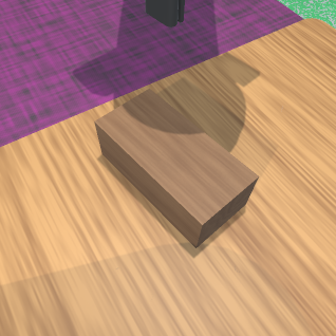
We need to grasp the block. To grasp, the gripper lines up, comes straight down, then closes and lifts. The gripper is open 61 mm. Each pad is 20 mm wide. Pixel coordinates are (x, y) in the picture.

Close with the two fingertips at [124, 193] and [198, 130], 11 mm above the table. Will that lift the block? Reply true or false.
true
